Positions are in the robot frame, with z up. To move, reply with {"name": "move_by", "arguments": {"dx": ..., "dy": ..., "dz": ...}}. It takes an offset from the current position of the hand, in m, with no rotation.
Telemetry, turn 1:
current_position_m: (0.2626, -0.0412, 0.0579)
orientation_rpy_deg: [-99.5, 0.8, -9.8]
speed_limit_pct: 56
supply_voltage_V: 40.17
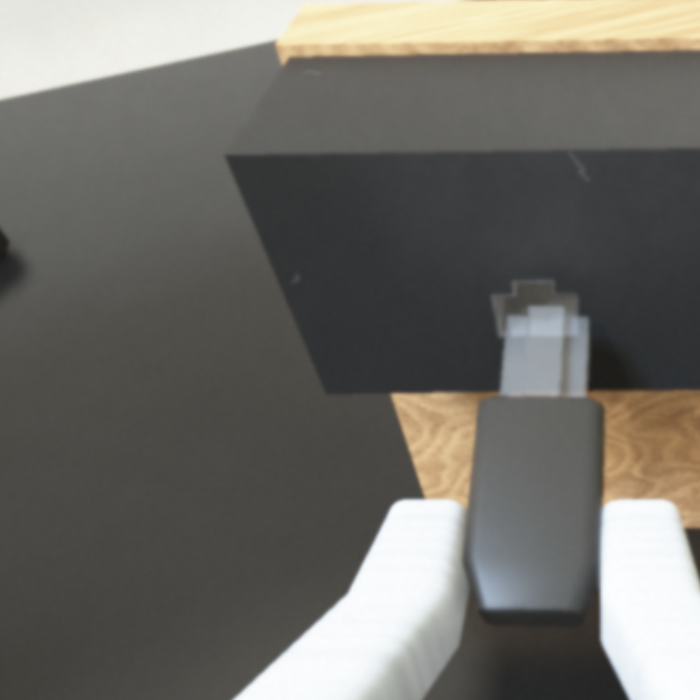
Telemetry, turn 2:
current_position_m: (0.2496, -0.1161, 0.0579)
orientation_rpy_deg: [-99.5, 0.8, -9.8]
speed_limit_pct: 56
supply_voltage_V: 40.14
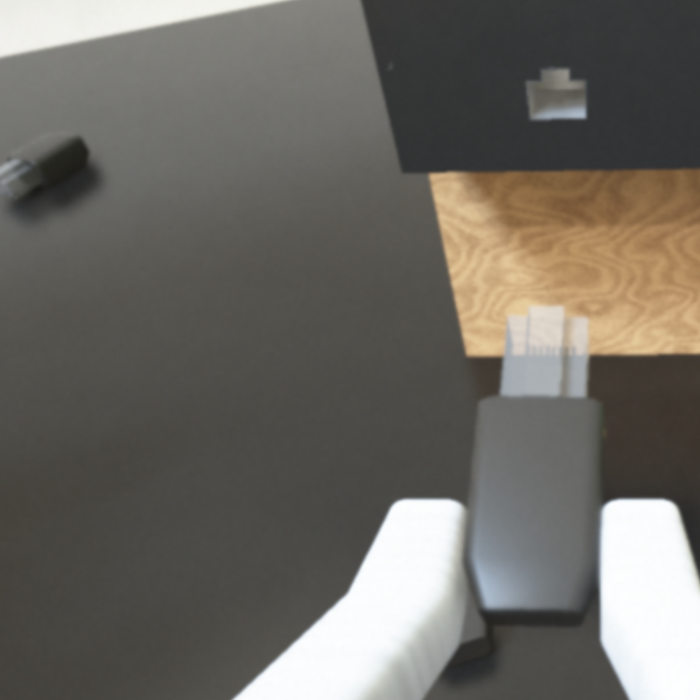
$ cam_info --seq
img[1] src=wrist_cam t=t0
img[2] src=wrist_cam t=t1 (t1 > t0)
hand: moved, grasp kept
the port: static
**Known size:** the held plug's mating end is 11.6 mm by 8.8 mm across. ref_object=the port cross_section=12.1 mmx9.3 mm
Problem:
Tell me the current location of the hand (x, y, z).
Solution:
(0.2496, -0.1161, 0.0579)
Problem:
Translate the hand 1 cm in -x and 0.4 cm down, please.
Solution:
{"name": "move_by", "arguments": {"dx": -0.0100, "dy": 0.0000, "dz": -0.0040}}
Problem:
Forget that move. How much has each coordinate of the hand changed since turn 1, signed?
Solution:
(-0.0130, -0.0749, 0.0000)
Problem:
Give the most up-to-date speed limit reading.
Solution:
56%
